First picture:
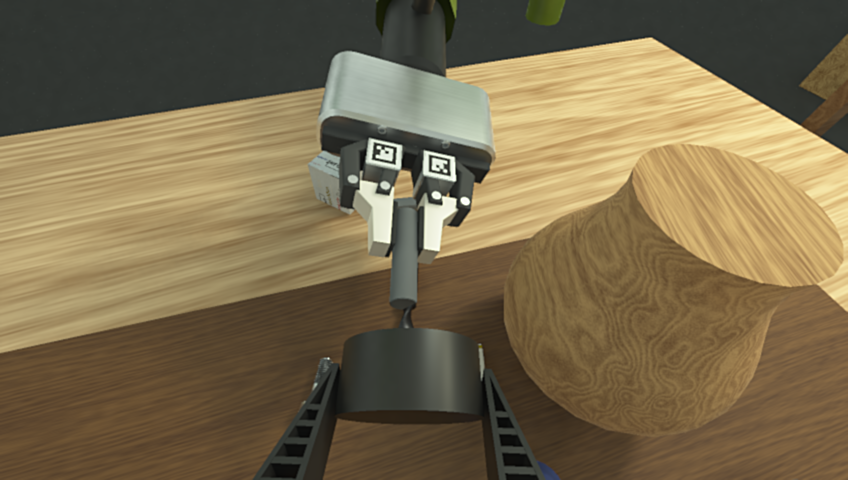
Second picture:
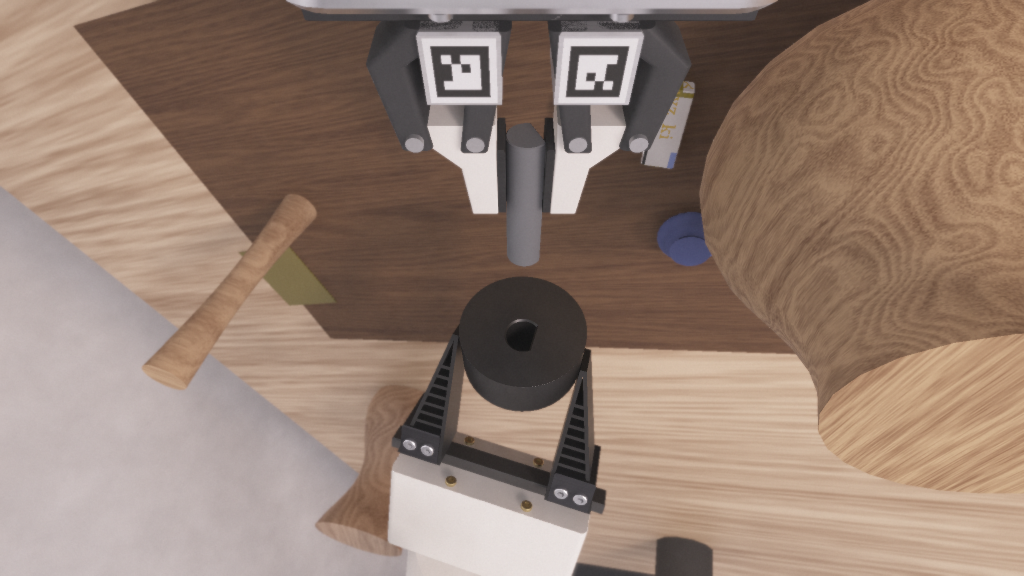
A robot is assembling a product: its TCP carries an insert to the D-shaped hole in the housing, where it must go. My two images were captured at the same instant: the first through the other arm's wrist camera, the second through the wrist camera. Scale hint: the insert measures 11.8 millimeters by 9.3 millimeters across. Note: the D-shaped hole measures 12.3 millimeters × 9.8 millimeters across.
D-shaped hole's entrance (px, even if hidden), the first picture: x=413, y=346
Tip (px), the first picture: x=403, y=304
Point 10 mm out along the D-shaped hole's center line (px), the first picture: x=414, y=318
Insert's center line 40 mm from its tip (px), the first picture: x=405, y=227
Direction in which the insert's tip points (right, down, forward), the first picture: [0.01, 0.83, -0.56]
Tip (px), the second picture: x=524, y=253
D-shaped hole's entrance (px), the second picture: x=523, y=334
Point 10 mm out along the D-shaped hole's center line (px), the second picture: x=523, y=320
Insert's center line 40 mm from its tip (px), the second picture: x=526, y=159
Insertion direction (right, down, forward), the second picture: [0.00, 0.58, 0.81]
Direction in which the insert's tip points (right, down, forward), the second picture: [0.00, 0.61, 0.79]
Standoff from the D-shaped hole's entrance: 22.5 mm
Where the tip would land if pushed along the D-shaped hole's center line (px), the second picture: x=522, y=291
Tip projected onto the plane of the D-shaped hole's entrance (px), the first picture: x=401, y=359
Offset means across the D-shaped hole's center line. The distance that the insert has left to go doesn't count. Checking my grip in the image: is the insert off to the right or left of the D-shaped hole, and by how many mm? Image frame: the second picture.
Left, 0.6 mm
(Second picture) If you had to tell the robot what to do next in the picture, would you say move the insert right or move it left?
I'd say move it right.
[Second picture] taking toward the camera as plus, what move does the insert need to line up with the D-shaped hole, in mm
+19.2 mm
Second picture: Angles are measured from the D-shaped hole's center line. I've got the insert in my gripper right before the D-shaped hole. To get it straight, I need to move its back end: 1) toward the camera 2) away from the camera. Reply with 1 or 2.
1
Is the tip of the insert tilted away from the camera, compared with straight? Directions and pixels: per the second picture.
No
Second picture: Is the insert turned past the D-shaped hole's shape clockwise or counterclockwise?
counterclockwise
